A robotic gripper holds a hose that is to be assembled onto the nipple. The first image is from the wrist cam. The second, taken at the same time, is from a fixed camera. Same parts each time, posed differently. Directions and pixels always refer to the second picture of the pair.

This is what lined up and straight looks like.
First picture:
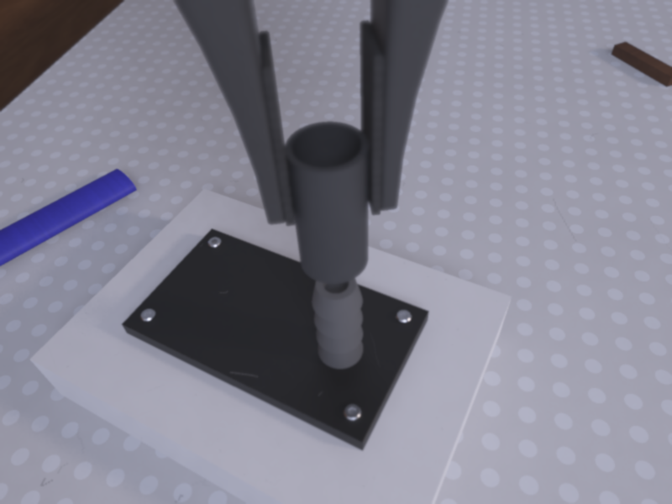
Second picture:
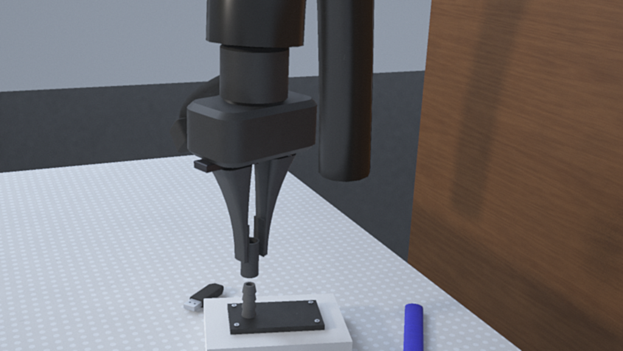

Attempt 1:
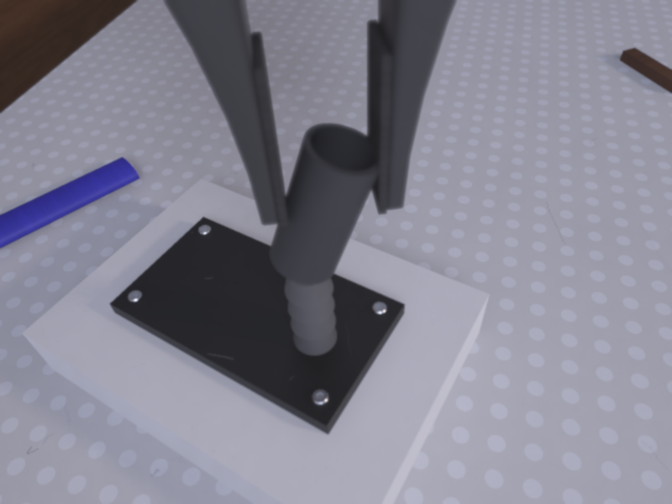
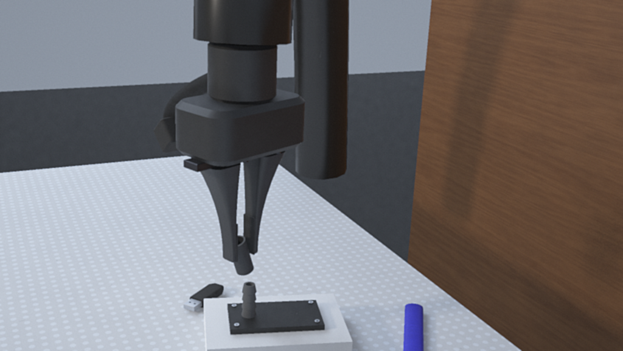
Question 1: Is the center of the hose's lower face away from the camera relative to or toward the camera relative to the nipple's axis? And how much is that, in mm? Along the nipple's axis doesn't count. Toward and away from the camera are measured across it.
away, 4.3 mm
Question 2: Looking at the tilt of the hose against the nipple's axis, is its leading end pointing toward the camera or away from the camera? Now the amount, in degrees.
away, 13°
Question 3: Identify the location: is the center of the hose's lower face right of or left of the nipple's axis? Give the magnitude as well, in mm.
left, 3.5 mm

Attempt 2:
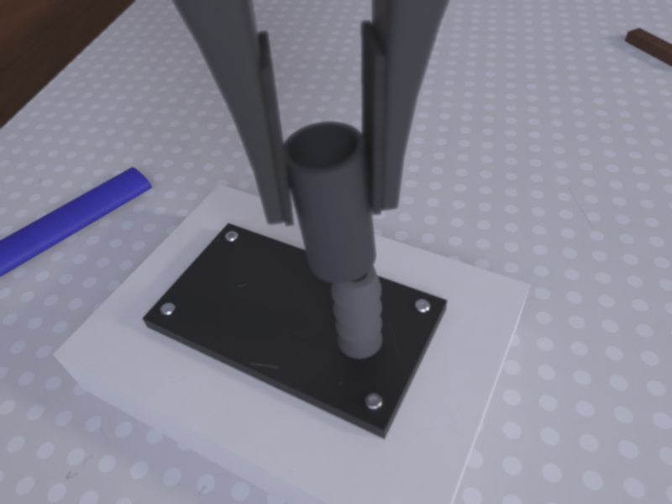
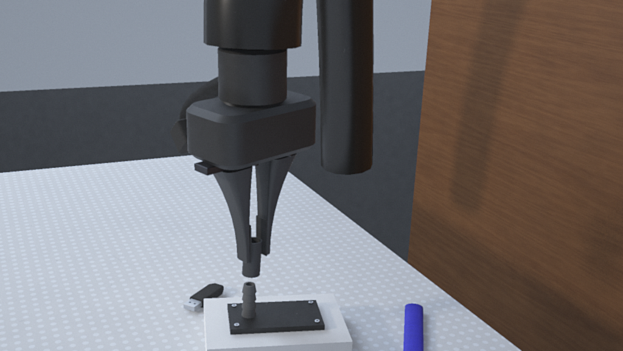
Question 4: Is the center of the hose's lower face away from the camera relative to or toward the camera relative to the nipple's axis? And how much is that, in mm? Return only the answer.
away, 2.9 mm
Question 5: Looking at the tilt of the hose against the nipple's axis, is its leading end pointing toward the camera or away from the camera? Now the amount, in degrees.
toward, 2°
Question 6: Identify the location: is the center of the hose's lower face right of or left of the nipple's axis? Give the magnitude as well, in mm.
right, 1.1 mm

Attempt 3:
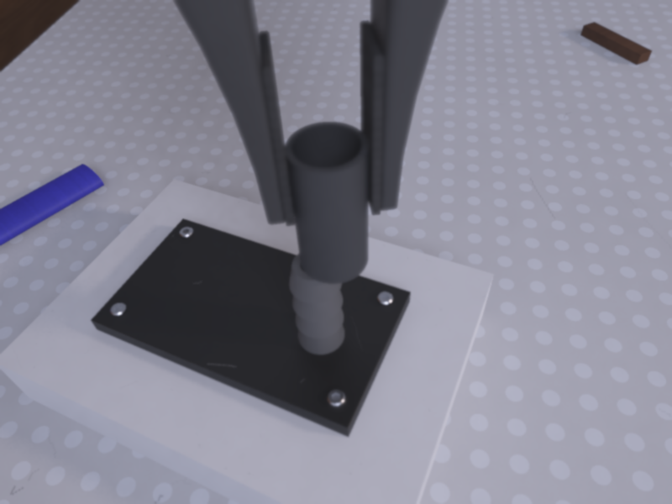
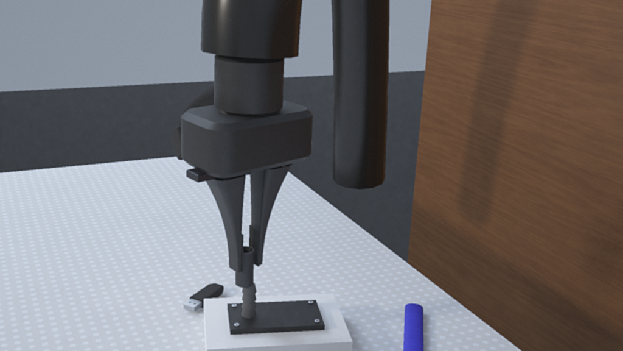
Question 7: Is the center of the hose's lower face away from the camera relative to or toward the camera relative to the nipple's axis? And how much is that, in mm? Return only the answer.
toward, 2.3 mm
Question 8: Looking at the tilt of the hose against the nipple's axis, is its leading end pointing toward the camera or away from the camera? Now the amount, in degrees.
0°
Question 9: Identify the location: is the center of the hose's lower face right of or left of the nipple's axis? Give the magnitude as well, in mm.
left, 4.1 mm

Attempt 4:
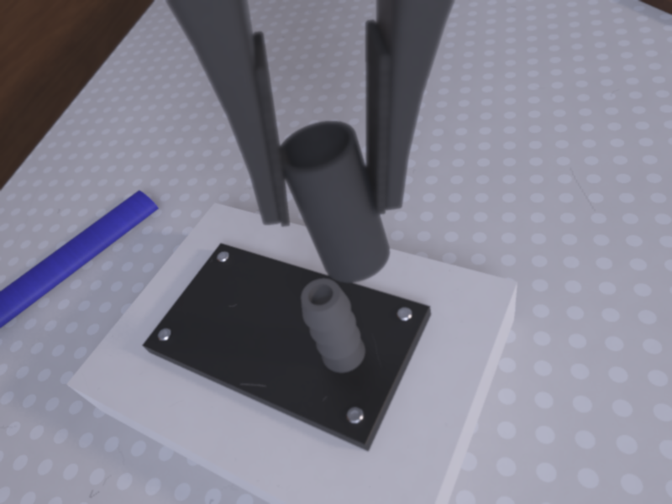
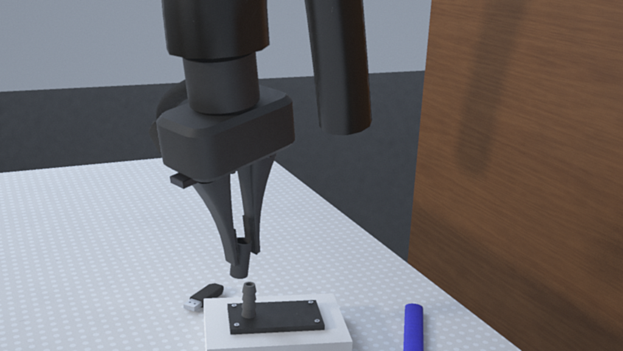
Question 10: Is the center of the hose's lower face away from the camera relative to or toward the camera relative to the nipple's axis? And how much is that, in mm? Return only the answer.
toward, 6.2 mm
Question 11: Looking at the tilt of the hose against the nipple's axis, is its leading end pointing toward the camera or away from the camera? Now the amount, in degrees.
away, 1°
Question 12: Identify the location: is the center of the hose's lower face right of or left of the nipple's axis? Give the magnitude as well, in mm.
left, 8.7 mm
